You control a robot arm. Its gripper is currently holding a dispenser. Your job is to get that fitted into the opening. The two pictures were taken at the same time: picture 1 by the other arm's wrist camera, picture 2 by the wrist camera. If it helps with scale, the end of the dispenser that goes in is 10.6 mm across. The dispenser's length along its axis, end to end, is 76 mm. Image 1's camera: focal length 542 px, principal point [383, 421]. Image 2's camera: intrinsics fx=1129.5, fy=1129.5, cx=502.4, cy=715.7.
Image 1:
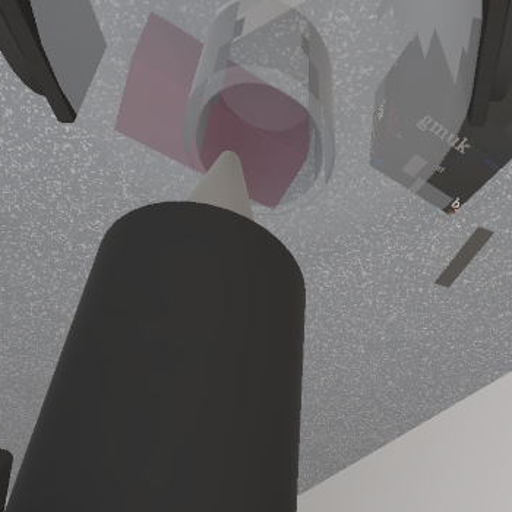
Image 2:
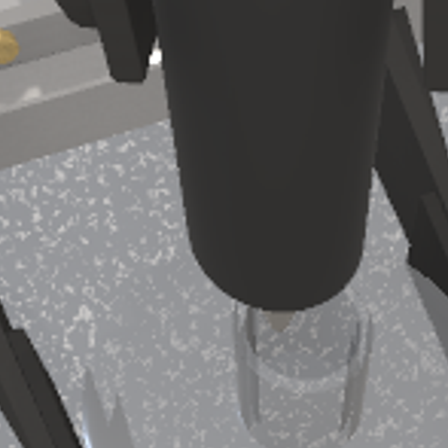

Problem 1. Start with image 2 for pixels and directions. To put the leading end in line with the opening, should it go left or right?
right
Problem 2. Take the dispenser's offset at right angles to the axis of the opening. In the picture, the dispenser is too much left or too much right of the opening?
Too much left
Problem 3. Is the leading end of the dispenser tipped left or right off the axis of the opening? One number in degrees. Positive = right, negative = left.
0
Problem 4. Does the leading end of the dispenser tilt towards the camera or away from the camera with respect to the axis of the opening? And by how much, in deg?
3° away
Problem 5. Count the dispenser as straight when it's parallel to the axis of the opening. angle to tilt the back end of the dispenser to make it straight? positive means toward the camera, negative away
-3°
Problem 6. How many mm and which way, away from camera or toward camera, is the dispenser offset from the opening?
1 mm toward the camera.
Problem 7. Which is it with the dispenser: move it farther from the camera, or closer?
Move it farther from the camera, 1 mm.
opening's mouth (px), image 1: [260, 150]
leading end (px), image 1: [230, 160]
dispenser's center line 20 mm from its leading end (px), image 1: [205, 291]
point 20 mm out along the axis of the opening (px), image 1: [248, 265]
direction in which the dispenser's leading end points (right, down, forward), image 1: [-0.05, -0.84, 0.54]
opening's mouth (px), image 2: [303, 326]
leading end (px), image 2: [278, 323]
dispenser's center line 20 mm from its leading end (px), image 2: [277, 227]
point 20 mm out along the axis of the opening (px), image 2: [307, 223]
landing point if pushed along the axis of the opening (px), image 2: [278, 333]
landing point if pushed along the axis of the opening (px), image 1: [231, 149]
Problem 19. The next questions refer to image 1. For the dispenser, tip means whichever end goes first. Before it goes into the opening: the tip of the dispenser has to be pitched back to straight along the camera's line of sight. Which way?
Away from the lens
